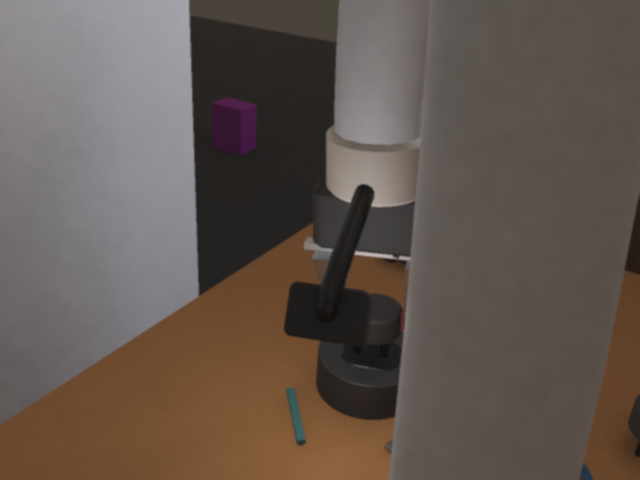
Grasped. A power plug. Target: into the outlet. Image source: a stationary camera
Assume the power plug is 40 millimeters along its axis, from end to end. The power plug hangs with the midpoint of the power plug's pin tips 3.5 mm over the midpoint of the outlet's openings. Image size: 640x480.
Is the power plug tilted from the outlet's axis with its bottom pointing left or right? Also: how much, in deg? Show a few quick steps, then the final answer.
Bottom at [372, 347]
30 mm back along its center line: [373, 316]
If it were straight, that would be at [375, 317]
The difference has a component of 2.4 px left
At about 1.27 px/mm, that's 2.4 / 1.27 = 1.9 mm
Its back end leans asin(1.9 / 30) = 4° that way, so its bottom points right
Final answer: 4° right
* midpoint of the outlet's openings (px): [371, 352]
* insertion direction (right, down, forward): [-0.05, 0.88, 0.46]
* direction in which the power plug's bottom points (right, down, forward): [0.01, 0.89, 0.45]
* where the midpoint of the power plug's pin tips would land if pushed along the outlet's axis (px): [372, 351]
